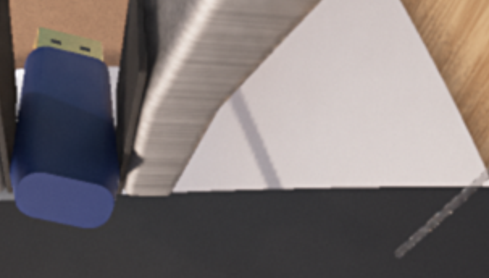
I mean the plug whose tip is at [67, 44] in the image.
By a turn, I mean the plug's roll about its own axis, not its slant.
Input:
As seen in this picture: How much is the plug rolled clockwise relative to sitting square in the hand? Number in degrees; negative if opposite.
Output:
13.9
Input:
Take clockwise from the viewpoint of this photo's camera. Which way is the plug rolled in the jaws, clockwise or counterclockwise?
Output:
clockwise
